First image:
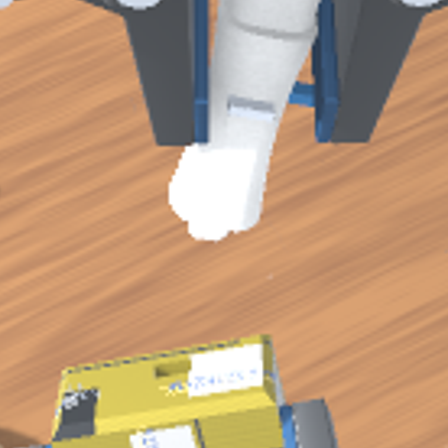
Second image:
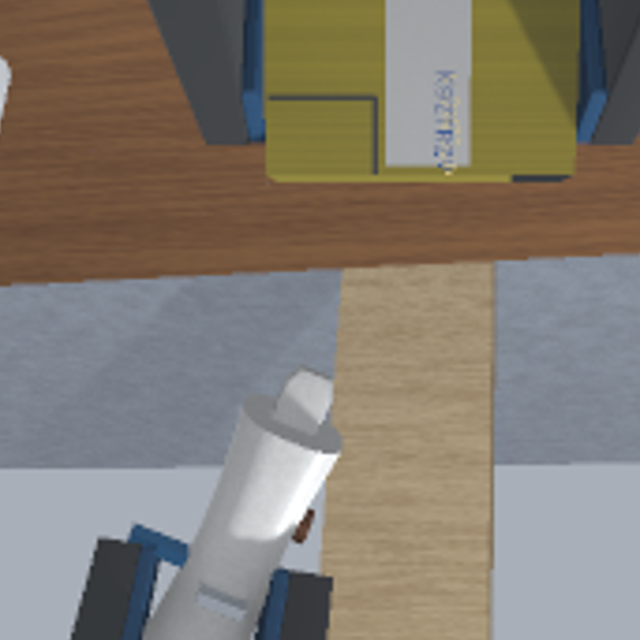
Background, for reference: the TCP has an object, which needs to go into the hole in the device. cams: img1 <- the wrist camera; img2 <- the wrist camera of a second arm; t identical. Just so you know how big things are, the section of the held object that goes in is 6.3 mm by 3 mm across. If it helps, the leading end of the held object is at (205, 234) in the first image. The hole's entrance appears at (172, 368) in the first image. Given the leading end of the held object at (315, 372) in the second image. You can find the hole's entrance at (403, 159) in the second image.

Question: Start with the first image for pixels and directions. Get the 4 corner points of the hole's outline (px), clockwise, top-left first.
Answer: (154, 365), (191, 358), (191, 372), (153, 378)
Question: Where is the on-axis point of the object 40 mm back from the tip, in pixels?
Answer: (266, 23)
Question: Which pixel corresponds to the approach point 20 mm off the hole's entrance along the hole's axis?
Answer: (146, 273)
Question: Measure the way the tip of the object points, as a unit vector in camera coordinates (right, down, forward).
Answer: [-0.23, 0.83, 0.51]
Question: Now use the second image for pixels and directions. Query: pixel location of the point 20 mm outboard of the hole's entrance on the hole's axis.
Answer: (402, 304)
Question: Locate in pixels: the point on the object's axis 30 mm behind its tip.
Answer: (225, 576)
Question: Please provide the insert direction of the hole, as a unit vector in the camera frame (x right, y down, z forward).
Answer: [0.00, -0.98, -0.21]
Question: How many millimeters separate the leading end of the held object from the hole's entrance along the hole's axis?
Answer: 28 mm
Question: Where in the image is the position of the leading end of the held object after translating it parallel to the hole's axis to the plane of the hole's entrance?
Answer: (314, 168)
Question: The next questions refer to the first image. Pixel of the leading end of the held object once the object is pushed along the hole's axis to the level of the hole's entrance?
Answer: (238, 372)
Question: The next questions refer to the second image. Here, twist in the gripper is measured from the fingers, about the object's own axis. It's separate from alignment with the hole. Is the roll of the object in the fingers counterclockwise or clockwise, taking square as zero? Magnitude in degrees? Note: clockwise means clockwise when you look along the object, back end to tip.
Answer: Hard to tell from this view: somewhere between 21 degrees clockwise and 9 degrees counterclockwise. I'd look again from closer, or from another side.
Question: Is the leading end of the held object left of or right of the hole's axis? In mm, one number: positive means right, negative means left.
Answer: -11
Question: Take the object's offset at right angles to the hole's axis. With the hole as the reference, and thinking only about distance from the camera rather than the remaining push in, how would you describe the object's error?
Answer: Closer to the camera than the target
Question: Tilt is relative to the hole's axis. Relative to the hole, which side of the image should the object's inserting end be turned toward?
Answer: Left
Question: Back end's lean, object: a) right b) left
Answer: b
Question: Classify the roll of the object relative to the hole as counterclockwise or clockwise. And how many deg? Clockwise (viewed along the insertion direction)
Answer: Can't tell exactly from this view: probably between 14 degrees clockwise and 16 degrees counterclockwise. A closer look or another angle would help.
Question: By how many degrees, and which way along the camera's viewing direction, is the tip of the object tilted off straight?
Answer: 8° away from the camera
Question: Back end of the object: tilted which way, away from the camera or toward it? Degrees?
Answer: Toward the camera, 8°
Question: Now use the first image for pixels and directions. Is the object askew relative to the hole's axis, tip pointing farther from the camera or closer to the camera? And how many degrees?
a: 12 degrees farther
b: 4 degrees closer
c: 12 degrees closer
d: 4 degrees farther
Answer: a
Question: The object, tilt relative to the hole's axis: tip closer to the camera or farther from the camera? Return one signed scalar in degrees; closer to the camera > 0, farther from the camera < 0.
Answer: -12
